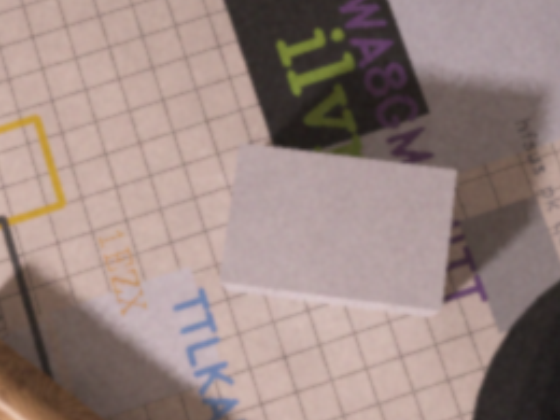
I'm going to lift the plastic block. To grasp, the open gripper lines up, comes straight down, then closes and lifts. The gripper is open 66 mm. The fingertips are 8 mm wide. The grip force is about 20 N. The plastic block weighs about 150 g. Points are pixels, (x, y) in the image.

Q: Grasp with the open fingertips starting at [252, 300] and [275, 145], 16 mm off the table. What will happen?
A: It's held firmly, and lifts cleanly.
